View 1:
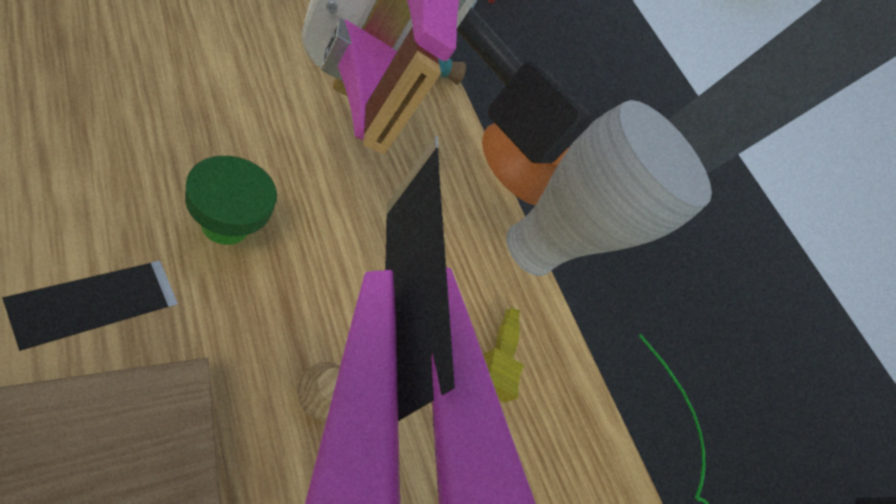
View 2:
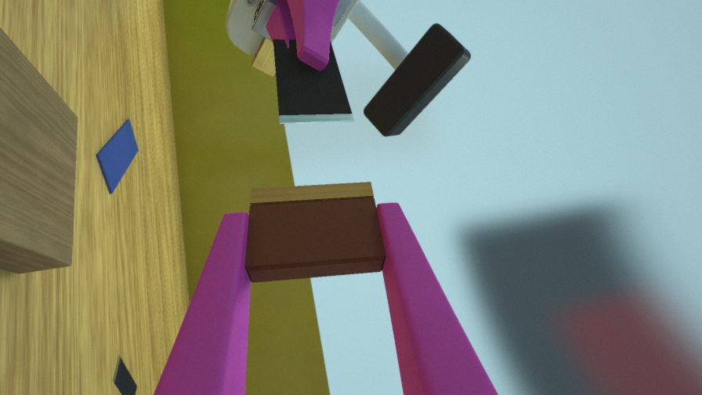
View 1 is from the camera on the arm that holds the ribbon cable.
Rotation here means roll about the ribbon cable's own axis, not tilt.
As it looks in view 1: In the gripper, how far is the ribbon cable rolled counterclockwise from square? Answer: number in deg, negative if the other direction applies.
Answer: -30
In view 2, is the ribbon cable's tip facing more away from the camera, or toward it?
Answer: toward
